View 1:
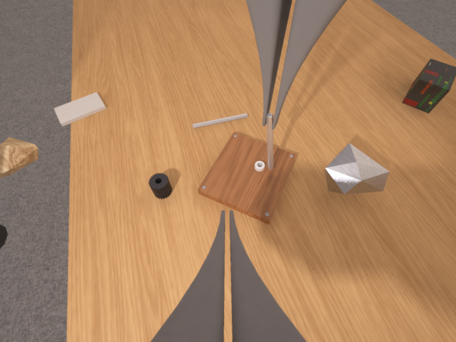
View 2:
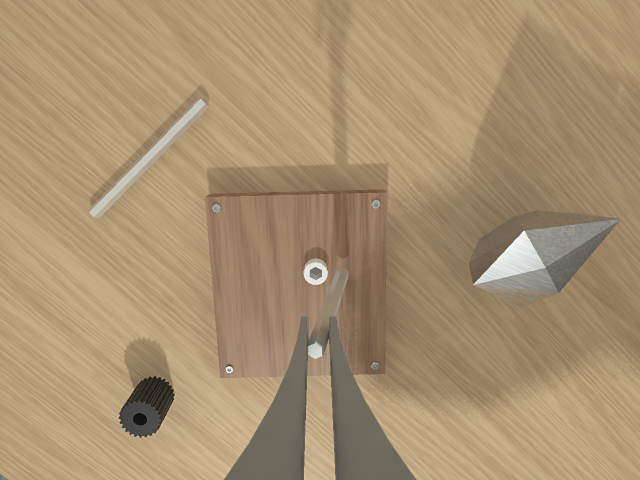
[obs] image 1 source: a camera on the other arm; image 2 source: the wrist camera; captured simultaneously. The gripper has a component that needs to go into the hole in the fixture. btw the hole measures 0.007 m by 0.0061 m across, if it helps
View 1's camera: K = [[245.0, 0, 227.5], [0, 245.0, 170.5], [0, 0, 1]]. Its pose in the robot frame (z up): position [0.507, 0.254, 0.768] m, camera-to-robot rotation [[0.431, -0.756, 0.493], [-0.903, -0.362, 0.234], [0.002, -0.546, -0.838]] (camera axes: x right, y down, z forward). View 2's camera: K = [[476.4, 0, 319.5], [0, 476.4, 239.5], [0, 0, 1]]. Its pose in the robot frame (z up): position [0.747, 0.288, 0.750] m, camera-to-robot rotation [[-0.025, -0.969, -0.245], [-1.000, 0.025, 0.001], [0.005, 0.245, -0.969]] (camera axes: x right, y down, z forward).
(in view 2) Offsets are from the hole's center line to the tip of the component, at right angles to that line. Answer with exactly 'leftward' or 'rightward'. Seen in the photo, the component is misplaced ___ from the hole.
rightward
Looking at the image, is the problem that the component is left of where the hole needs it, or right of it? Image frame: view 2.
It's right of it.
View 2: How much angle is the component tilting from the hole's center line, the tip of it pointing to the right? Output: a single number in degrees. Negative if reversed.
9
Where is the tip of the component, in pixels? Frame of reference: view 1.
(270, 167)
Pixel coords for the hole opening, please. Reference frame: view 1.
(259, 164)
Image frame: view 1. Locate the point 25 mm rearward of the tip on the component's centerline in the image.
(270, 154)
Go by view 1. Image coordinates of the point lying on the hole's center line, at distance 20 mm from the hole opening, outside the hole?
(261, 154)
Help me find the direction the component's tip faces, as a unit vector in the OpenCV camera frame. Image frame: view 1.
[0.15, 0.59, 0.79]
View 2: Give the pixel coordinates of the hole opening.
(315, 273)
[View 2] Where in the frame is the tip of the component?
(342, 273)
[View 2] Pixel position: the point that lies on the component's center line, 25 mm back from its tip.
(336, 291)
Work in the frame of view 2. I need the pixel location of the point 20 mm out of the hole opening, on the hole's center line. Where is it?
(315, 287)
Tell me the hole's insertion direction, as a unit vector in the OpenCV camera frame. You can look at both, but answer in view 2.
[0.00, -0.25, 0.97]
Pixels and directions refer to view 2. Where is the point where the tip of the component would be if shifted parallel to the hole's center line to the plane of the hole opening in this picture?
(342, 272)
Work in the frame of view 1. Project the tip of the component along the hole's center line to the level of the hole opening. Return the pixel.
(270, 168)
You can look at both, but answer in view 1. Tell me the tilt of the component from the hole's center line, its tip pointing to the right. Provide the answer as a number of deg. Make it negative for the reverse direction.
9
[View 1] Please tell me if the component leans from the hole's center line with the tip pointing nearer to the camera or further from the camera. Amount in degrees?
1 degree nearer
